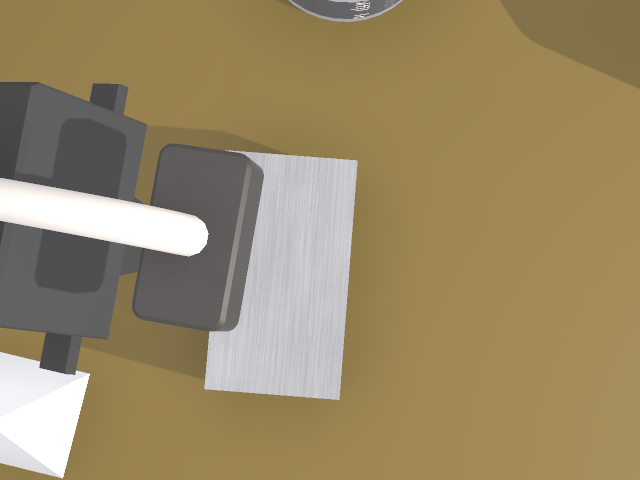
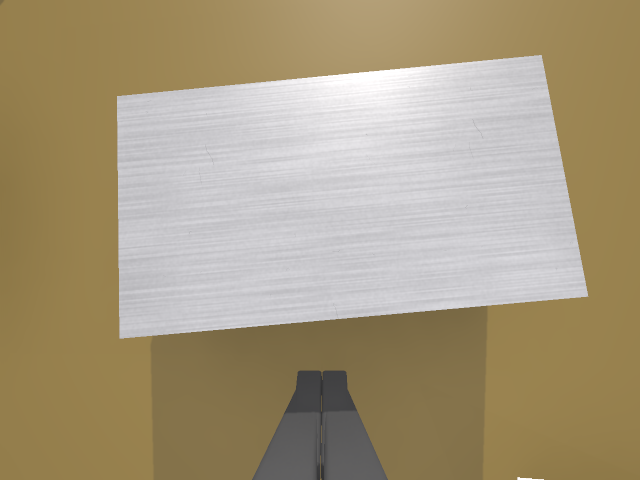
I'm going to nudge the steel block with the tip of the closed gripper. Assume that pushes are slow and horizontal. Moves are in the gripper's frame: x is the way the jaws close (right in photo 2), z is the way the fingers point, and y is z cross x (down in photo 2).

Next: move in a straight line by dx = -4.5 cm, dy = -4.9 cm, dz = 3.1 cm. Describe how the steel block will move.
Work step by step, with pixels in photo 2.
The push goes from (322, 378) to (185, 195).
In photo 2, it goes mostly up.
The center of mass is at (336, 213). Projected to the push's height, it's at (336, 218).
The push's line passes left of the center of mass.
Pushing up, left of the center of mass, turns it clockwise.
Answer: It slides, and turns clockwise by about 35° (seen from above).
